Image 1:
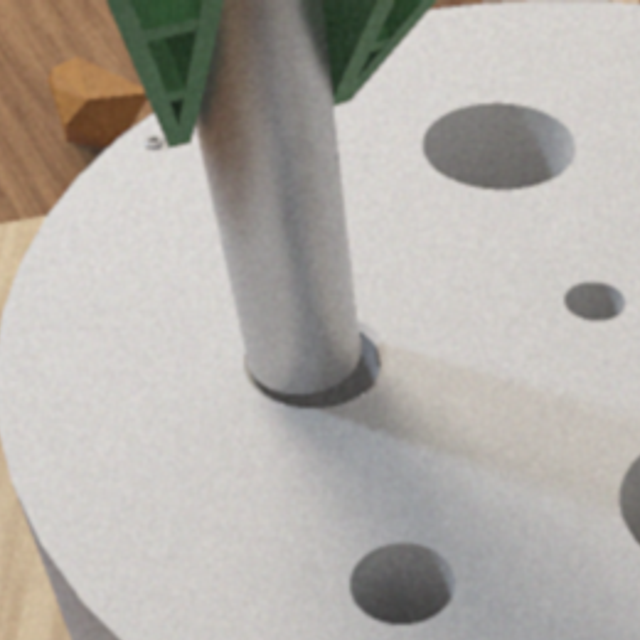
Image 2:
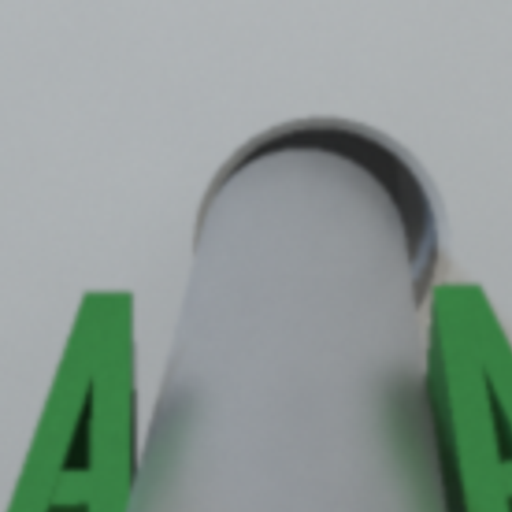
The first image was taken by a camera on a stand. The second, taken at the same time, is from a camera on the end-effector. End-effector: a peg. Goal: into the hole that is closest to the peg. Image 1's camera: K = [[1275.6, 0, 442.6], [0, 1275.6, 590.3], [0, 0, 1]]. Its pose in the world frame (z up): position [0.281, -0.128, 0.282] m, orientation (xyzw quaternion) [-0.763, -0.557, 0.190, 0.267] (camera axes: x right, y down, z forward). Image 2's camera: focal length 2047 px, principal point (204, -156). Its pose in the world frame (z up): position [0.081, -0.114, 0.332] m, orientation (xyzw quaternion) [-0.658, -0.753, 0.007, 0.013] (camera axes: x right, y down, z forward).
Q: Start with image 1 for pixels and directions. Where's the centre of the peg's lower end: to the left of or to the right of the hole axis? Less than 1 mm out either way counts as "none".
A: left

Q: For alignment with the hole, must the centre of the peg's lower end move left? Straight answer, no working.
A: no

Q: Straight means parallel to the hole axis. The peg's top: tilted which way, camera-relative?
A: Toward the camera.

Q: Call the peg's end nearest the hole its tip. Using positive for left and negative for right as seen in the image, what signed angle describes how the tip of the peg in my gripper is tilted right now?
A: -3°

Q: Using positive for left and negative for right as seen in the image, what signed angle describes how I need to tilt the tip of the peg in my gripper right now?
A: 3°

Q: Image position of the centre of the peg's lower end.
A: (303, 350)

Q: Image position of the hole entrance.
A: (315, 358)

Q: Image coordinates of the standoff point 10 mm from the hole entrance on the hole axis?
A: (311, 313)

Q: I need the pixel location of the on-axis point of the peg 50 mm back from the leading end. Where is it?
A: (262, 102)

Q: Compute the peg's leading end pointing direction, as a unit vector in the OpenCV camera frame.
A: [0.02, 0.54, 0.84]

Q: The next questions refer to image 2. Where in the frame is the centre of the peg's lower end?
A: (303, 251)

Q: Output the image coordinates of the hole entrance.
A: (322, 246)

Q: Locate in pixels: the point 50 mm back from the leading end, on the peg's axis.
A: (293, 422)

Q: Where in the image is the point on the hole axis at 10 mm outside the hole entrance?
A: (329, 264)

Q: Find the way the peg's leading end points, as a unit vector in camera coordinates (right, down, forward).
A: [0.06, -0.05, 1.00]

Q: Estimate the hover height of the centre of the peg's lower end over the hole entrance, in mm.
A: 2.6 mm

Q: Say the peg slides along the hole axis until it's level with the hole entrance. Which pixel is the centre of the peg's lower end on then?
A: (301, 247)

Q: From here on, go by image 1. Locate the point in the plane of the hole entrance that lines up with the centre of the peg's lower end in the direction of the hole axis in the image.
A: (304, 362)

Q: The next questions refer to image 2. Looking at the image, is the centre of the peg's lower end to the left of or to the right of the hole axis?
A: left

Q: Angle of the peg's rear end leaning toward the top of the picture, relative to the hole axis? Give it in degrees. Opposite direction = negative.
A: -4

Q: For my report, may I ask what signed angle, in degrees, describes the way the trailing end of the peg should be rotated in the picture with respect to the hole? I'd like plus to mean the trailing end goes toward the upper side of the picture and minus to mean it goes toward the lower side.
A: +4°

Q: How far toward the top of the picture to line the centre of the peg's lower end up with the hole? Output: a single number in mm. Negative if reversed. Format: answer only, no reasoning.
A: +0.1
